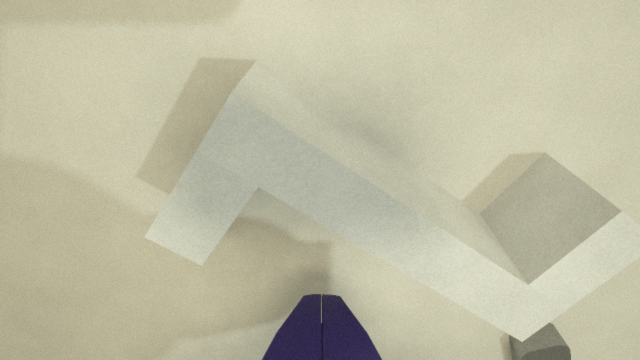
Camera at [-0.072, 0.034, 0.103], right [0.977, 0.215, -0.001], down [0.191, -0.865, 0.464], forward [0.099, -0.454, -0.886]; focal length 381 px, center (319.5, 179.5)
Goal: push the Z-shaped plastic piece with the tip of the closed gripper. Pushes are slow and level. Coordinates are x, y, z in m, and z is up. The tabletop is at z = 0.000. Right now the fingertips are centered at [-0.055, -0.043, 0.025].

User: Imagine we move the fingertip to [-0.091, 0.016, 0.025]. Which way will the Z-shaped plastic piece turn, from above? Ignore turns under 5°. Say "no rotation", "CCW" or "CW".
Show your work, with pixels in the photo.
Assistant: The push goes from [321, 302] to [209, 59].
In the photo, it goes mostly up.
The center of mass is at [391, 202]. Projected to the push's height, it's at [397, 222].
The push's line passes left of the center of mass.
Pushing up, left of the center of mass, turns it clockwise.
Answer: CW

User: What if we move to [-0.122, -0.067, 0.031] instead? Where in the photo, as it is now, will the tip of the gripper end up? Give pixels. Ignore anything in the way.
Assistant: [61, 341]
